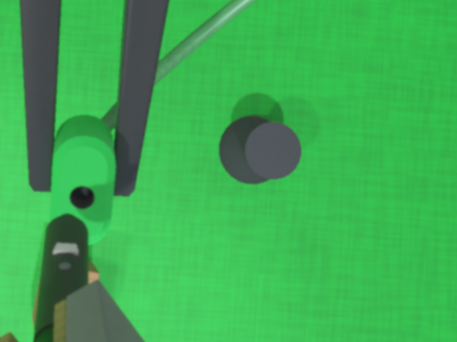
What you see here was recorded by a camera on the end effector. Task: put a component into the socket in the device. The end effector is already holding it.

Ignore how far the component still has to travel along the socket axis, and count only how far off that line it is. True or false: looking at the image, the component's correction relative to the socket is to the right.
True
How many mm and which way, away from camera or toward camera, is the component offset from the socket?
2.4 mm away from the camera.
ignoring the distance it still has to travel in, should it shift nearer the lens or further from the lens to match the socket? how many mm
nearer the lens, 2.4 mm
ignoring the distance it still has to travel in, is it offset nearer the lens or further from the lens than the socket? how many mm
further from the lens, 2.4 mm
